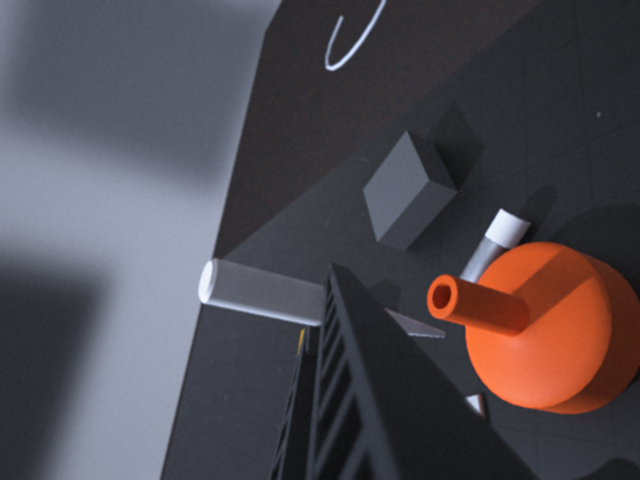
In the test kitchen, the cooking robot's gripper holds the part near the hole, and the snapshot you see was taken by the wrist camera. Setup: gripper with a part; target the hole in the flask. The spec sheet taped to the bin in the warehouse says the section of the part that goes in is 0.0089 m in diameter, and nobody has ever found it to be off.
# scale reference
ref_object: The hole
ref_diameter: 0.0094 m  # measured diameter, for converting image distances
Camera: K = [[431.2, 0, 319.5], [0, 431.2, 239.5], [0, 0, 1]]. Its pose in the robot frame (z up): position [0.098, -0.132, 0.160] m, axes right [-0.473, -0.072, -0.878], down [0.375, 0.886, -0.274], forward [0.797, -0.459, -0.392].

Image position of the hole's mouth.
(441, 295)

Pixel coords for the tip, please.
(443, 334)

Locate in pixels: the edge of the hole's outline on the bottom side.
(438, 309)

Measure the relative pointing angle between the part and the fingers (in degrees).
69

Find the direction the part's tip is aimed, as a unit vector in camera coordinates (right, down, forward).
[0.86, 0.27, 0.44]

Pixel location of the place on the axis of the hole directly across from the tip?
(437, 294)

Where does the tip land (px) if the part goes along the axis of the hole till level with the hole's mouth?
(448, 335)

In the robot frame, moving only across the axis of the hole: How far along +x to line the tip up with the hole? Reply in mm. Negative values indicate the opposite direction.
1.9

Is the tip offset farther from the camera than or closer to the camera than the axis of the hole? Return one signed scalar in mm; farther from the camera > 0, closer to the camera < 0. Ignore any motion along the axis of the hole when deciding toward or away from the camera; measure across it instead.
-7.5

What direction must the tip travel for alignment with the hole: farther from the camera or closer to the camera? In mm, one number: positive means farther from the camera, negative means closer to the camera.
7.5

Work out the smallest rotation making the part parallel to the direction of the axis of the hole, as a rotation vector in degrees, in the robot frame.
[2, 3, 0]

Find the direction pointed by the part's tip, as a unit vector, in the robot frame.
[0.05, -0.03, -1.00]

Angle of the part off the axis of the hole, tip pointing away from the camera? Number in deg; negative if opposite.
3
